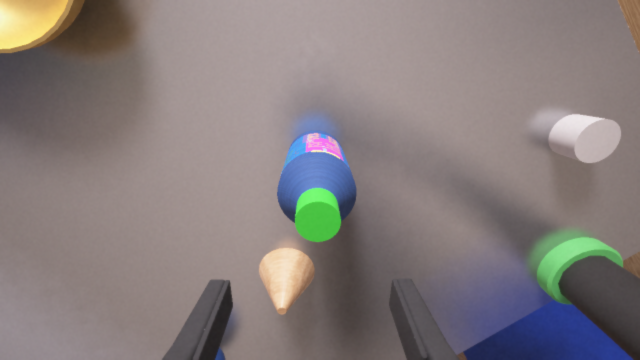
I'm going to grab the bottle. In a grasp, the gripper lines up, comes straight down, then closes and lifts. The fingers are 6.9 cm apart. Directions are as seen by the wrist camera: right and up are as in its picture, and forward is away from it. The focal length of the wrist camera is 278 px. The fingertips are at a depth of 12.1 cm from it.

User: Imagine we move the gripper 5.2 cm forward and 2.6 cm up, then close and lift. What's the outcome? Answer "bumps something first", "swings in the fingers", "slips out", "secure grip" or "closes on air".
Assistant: secure grip

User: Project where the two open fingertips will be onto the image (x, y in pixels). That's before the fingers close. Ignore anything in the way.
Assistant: (258, 216) and (368, 216)
